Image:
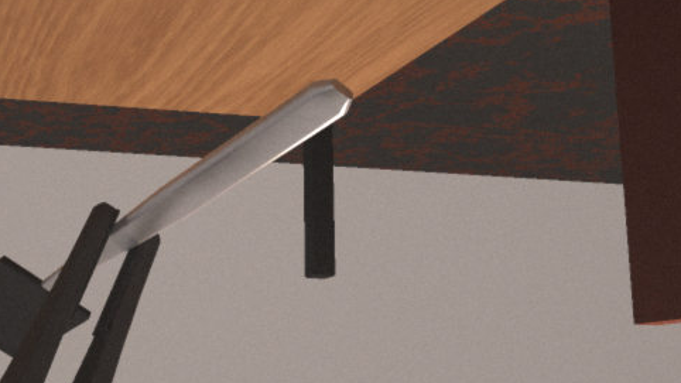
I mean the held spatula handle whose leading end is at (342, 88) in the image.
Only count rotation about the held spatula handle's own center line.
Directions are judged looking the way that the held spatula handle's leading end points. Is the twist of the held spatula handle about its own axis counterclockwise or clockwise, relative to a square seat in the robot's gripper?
counterclockwise
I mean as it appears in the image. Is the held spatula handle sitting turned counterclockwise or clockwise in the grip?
clockwise
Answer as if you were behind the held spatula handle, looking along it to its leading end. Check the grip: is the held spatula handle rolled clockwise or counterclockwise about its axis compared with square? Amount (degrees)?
4° counterclockwise
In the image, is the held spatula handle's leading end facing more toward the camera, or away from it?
toward
